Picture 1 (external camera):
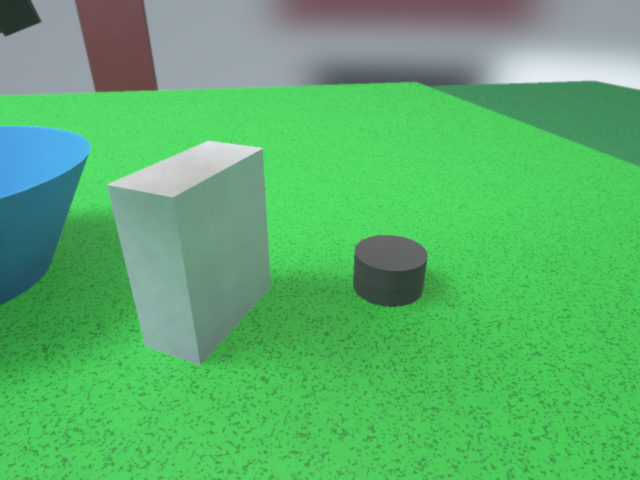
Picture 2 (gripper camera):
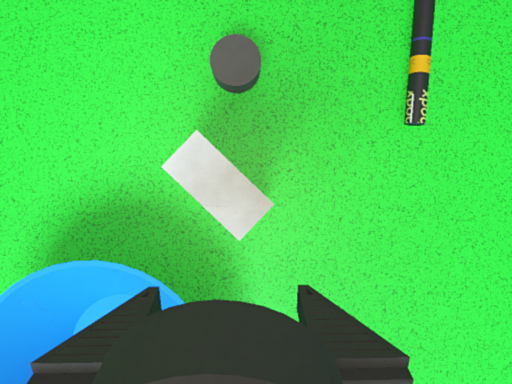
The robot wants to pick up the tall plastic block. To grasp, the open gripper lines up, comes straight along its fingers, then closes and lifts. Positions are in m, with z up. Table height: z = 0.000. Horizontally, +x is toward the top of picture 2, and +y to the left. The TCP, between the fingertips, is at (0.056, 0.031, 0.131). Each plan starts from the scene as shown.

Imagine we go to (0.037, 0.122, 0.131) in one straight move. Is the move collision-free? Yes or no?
Yes

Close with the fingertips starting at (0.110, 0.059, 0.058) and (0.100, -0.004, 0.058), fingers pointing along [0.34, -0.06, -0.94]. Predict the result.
A finger hits the tall plastic block on the way in.

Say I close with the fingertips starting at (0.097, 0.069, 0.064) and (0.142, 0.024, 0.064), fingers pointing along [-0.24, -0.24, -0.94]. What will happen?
It's held firmly, and lifts cleanly.
